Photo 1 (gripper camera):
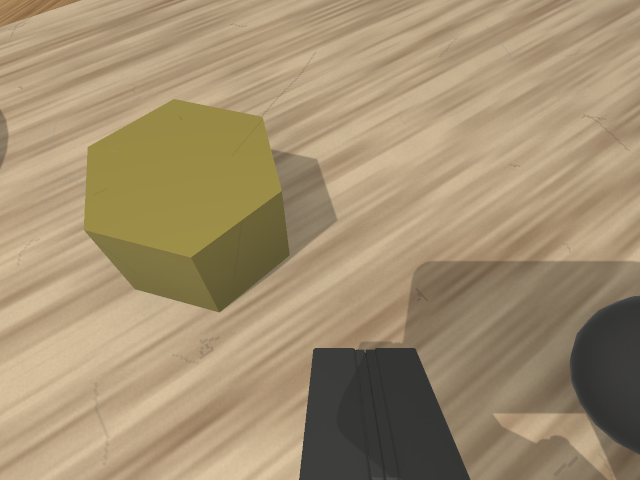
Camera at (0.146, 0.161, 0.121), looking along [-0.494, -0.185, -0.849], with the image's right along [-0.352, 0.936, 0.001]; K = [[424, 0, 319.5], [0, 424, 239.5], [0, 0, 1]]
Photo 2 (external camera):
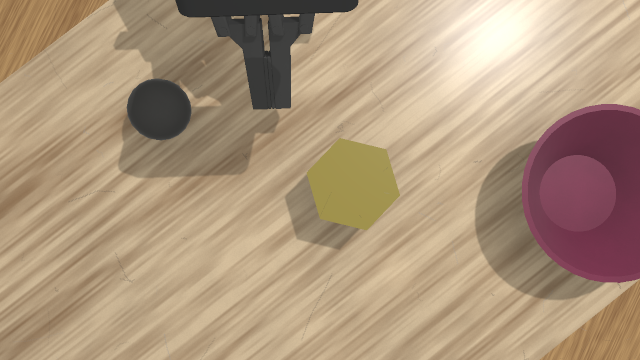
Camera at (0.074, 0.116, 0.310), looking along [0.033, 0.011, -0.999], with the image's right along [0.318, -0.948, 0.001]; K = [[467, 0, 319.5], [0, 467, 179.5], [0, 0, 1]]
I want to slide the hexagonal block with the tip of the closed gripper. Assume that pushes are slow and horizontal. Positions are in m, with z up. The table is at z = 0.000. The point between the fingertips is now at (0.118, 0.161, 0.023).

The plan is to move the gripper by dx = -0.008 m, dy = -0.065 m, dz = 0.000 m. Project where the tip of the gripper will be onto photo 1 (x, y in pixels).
(138, 254)

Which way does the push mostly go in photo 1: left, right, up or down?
left

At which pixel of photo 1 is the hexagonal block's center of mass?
(196, 205)

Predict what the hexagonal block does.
It slides, and turns clockwise by about 30° (seen from above).
